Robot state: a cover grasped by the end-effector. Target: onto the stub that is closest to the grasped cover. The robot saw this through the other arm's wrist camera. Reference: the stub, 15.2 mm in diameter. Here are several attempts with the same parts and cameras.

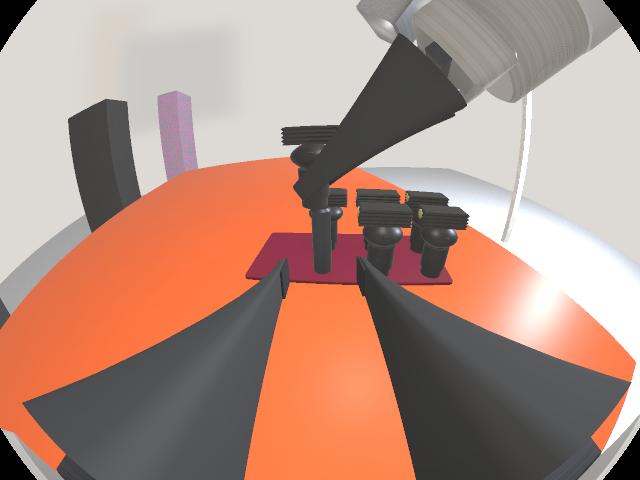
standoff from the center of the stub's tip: 1.0 mm

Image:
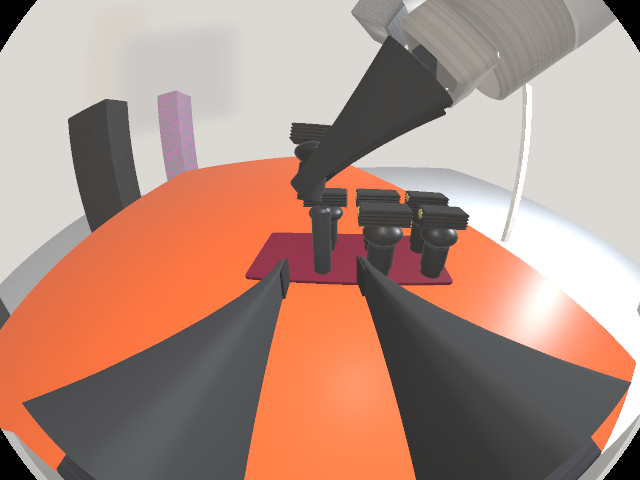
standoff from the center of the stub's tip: 3.4 mm

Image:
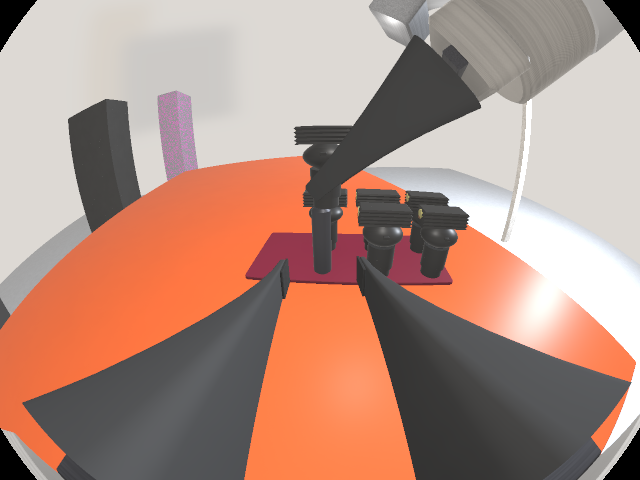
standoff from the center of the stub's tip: 1.0 mm

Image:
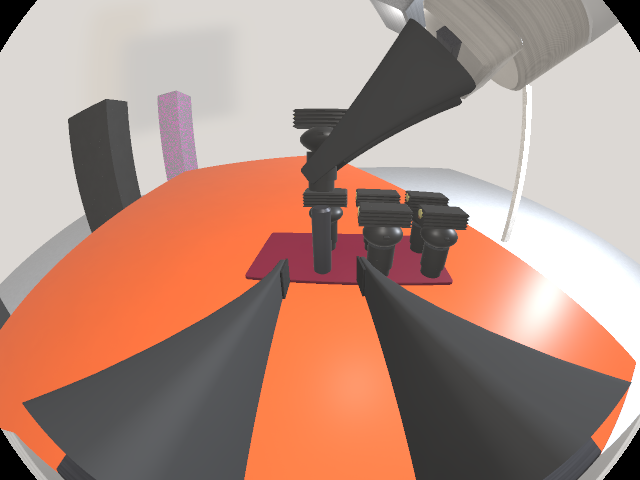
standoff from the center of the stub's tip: 12.7 mm

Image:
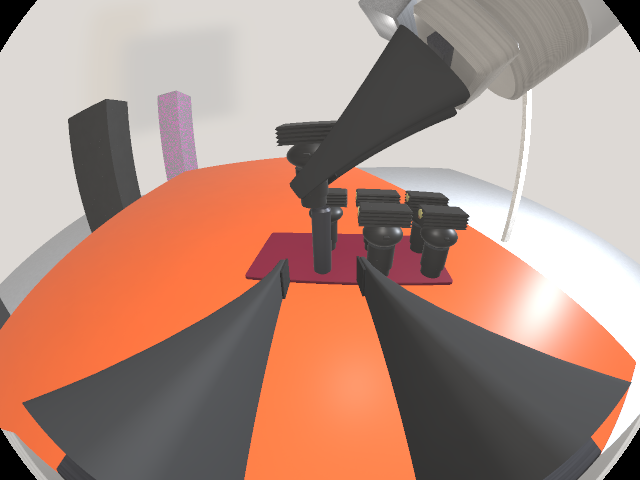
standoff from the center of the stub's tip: 3.5 mm
